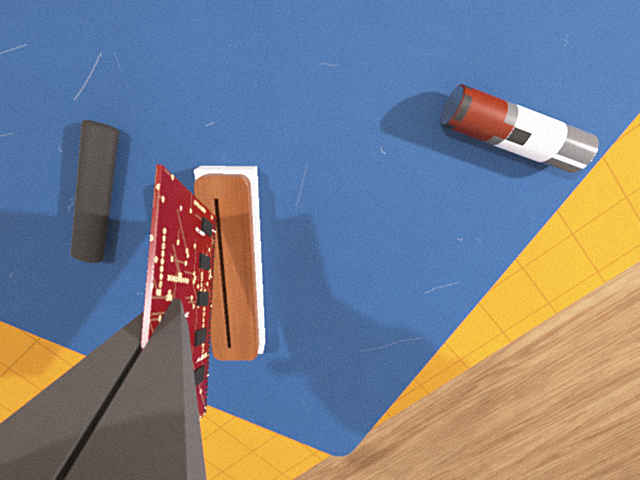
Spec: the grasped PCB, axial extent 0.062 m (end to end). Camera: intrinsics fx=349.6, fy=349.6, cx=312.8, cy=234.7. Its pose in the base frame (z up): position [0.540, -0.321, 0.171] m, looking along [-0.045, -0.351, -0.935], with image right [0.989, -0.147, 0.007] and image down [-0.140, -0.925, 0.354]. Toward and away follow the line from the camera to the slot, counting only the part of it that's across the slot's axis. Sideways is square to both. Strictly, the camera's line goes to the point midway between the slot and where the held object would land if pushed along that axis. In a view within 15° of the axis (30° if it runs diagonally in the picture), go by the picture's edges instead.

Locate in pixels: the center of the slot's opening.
(222, 280)
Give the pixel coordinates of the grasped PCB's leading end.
(209, 309)
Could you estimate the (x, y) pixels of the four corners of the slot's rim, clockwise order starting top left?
(213, 202), (218, 202), (230, 346), (227, 346)
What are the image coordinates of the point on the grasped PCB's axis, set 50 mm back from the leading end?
(164, 315)
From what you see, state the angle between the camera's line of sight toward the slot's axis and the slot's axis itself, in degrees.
31 degrees
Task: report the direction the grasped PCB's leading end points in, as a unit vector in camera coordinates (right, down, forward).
[-0.03, 0.18, 0.98]
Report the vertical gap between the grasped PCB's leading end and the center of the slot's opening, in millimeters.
23.6 mm
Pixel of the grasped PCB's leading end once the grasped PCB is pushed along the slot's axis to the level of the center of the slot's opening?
(222, 283)
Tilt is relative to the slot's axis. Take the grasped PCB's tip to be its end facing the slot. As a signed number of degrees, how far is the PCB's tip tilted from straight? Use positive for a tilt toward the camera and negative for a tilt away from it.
-29°
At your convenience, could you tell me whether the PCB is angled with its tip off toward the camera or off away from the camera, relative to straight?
Away
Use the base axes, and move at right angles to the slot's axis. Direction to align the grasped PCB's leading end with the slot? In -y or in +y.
+y
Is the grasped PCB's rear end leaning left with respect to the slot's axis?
Yes
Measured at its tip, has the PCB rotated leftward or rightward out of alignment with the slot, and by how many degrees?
Rightward, 13°
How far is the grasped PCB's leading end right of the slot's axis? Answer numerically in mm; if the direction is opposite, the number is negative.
0.6
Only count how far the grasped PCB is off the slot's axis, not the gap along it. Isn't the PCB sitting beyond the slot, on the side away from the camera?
Yes
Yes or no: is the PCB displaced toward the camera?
No
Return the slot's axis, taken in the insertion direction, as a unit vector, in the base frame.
[0.00, 0.00, -1.00]
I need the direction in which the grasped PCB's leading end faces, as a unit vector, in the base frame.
[-0.10, -0.51, -0.86]
